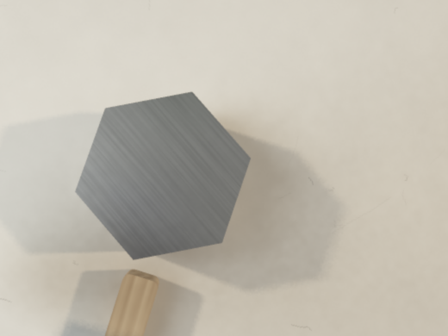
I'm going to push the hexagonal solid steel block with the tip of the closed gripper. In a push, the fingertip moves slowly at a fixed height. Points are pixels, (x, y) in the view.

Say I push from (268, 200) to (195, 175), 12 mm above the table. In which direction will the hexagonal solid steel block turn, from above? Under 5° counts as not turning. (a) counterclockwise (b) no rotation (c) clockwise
a

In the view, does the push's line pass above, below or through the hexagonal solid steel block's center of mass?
Above it

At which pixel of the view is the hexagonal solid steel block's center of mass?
(164, 179)
